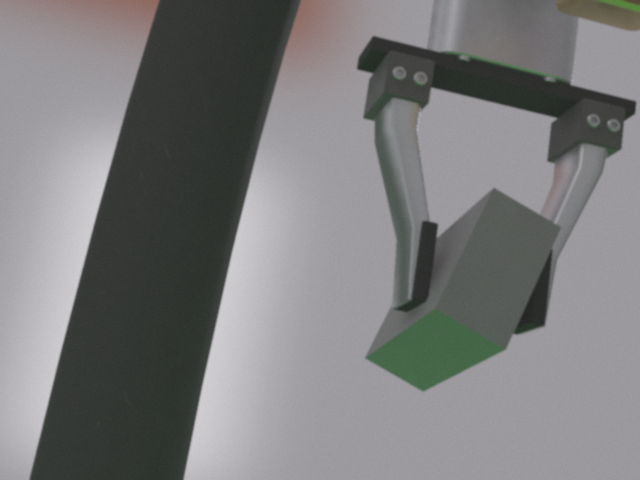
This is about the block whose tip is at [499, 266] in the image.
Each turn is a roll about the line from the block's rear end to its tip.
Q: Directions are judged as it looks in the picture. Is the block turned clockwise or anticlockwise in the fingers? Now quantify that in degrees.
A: 19.2 deg clockwise
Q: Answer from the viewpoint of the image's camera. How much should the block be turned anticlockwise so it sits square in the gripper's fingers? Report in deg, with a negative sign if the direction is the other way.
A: 19.2
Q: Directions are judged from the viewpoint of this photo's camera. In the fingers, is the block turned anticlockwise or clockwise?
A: Clockwise
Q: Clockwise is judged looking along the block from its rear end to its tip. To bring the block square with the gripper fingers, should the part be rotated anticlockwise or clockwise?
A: Clockwise
